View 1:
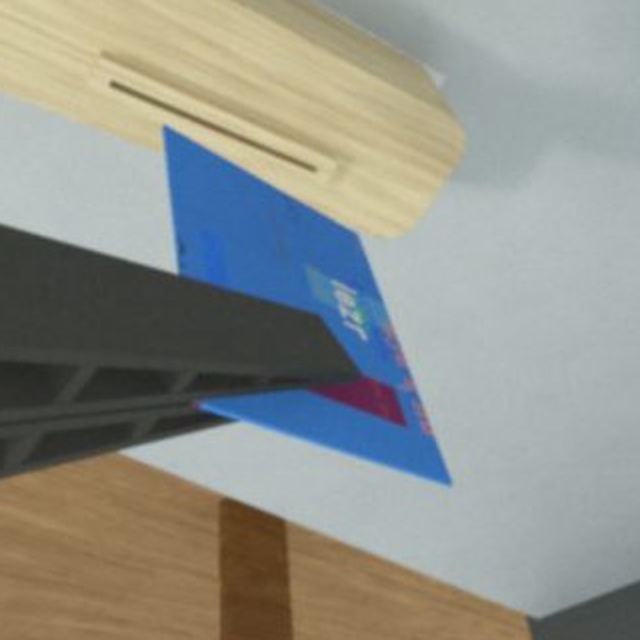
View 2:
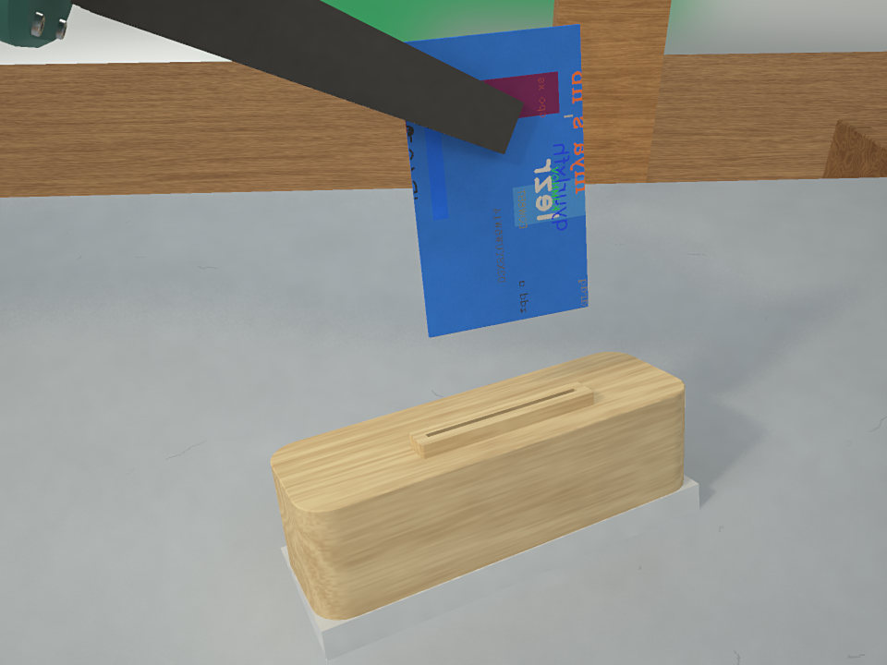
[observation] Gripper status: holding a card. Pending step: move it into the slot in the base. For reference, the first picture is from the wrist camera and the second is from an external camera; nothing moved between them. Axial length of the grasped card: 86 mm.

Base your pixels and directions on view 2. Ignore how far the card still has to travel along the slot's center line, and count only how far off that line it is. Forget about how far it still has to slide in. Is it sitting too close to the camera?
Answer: No
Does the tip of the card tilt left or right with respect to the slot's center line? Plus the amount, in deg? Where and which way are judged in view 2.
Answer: 0°
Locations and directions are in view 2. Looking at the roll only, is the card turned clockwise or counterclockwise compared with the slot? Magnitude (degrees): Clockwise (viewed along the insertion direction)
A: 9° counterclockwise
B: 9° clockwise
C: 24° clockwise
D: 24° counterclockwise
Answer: B
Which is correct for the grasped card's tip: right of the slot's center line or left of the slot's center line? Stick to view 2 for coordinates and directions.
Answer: right
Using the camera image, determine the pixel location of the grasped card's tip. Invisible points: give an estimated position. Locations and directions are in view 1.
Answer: (269, 184)
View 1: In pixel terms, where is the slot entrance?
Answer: (222, 130)
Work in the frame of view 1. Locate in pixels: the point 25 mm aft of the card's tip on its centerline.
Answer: (285, 244)
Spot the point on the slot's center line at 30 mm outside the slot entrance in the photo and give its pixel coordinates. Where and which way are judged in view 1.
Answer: (235, 192)
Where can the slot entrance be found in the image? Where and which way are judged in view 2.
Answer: (504, 411)
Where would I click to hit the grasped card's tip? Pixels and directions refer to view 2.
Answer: (510, 321)
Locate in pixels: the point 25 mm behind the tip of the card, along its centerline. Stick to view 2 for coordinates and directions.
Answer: (505, 245)
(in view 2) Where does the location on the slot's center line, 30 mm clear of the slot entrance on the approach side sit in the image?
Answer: (497, 324)
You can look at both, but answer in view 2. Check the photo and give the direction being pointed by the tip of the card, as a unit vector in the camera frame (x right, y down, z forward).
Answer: [0.09, 0.93, 0.36]
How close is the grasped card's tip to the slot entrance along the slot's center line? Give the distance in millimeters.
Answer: 28 mm
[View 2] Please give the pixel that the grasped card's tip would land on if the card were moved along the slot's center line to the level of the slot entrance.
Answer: (515, 401)
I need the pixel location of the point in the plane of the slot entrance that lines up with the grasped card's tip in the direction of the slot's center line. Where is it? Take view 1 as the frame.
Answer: (254, 128)
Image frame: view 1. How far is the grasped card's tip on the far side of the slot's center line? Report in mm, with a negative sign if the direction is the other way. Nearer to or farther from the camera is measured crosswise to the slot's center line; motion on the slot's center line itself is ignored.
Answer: 1
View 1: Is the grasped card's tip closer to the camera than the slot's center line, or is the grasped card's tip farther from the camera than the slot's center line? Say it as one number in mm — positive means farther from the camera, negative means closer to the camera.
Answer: 1
